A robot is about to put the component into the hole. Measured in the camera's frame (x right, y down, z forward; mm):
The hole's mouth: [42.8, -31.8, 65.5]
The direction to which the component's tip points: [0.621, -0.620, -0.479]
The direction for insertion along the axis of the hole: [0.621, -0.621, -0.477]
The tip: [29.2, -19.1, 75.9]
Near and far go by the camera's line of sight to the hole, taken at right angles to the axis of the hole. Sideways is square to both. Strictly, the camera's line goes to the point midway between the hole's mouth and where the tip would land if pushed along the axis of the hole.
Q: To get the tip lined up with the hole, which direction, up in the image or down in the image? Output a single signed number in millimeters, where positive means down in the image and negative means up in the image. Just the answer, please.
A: 0.7

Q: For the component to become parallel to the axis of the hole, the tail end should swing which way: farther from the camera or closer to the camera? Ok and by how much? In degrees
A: 0 degrees

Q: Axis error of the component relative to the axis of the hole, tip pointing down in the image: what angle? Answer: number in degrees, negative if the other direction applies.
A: 0
